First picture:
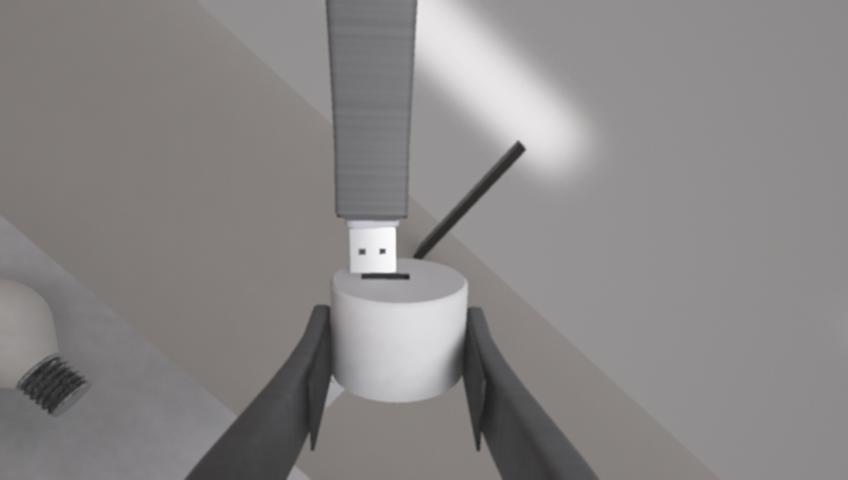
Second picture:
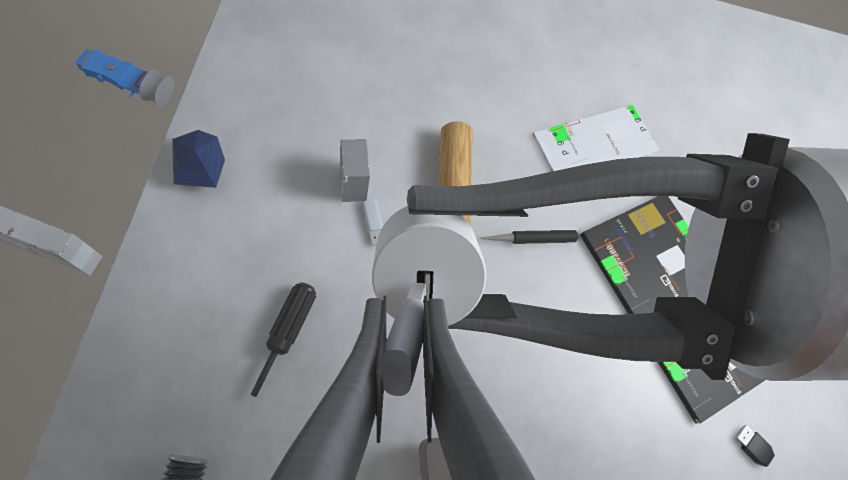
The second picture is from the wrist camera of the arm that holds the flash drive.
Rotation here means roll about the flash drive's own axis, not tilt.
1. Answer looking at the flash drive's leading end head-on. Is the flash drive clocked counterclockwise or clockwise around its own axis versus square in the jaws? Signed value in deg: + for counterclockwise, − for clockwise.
0
